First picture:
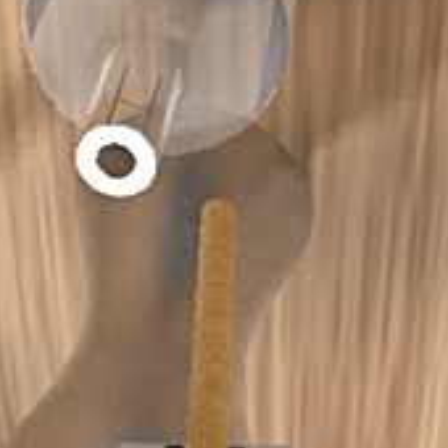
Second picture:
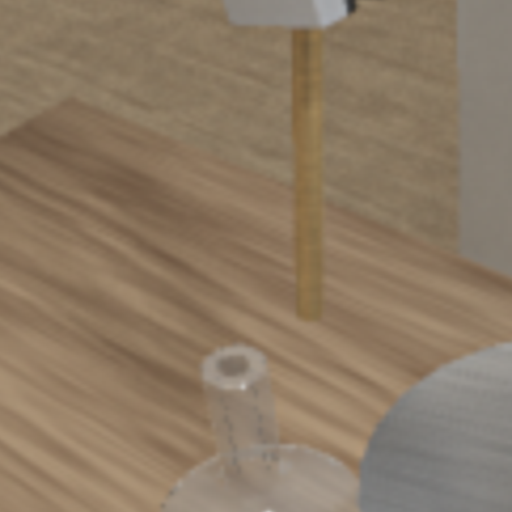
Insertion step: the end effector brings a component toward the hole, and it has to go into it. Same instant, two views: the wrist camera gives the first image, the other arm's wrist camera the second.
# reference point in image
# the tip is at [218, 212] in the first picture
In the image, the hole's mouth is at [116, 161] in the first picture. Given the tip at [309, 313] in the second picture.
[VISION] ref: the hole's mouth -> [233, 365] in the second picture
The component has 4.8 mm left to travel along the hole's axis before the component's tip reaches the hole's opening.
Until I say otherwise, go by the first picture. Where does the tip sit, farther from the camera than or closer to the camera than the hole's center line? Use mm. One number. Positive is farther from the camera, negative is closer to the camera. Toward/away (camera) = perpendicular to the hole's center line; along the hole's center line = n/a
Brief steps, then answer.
The first picture: tip at [218, 212], hole at [116, 161]
The second picture: tip at [309, 313], hole at [233, 365]
Let g be the gap along the axis, d the offset away from the first picture's camera, and s the offset to the right in the first picture
s ≈ 18.3 mm
In the first picture it looks 2.8 mm out along the axis: 0.53 g + 0.85 d - 0.06 s = 2.8
In the second picture it looks 7.5 mm out along the axis: 0.79 g - 0.56 d + 0.26 s = 7.5
Solving: g = 4.7 mm, d = 1.7 mm
So: 1.7
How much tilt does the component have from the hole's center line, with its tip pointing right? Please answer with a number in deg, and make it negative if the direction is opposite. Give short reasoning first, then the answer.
Tip at [218, 212]
30 mm back along its center line: [213, 333]
If it were straight, that would be at [198, 322]
The difference has a component of 17.6 px right
At about 6.82 px/mm, that's 17.6 / 6.82 = 2.6 mm
Its rear end leans asin(2.6 / 30) = 5° that way, so its tip points left
So: -5
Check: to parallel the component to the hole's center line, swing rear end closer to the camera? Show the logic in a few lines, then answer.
Tip at [218, 212]
30 mm back along its center line: [213, 333]
If it were straight, that would be at [198, 322]
The difference has a component of 7.1 px farther from the camera
At about 5.43 px/mm, that's 7.1 / 5.43 = 1.3 mm
Its rear end leans asin(1.3 / 30) = 2° that way, so its tip points closer to the camera
So: yes
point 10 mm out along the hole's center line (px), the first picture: [106, 193]
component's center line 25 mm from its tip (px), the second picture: [308, 204]
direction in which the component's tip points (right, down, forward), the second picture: [0.01, 0.67, 0.74]
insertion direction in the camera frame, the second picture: [0.11, 0.66, 0.74]
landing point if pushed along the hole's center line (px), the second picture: [311, 332]
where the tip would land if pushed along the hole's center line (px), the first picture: [221, 197]
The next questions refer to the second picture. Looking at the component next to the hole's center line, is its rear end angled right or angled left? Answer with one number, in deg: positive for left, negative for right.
-6
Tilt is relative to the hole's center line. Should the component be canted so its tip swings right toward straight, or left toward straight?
Right
